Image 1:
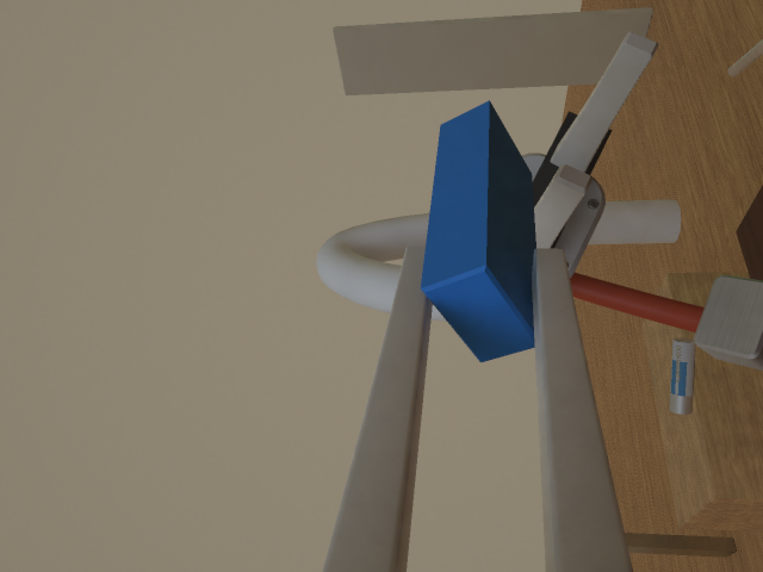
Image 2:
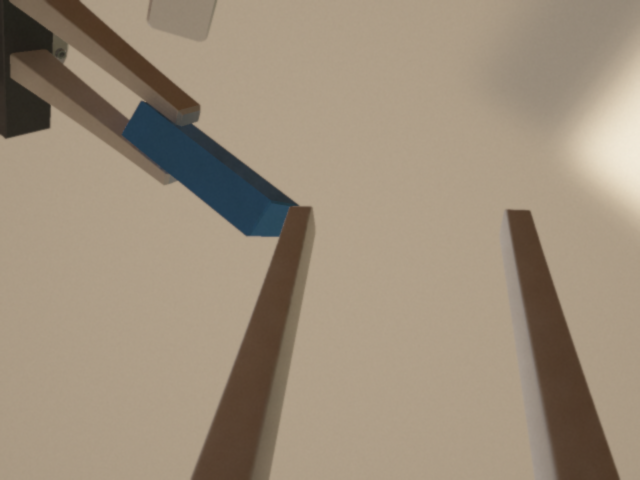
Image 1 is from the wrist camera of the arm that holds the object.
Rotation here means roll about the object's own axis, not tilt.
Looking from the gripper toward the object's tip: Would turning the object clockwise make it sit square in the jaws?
Yes
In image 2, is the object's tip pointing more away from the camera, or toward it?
Toward
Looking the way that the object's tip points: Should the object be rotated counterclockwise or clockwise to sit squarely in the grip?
Clockwise
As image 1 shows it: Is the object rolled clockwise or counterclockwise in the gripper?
Counterclockwise
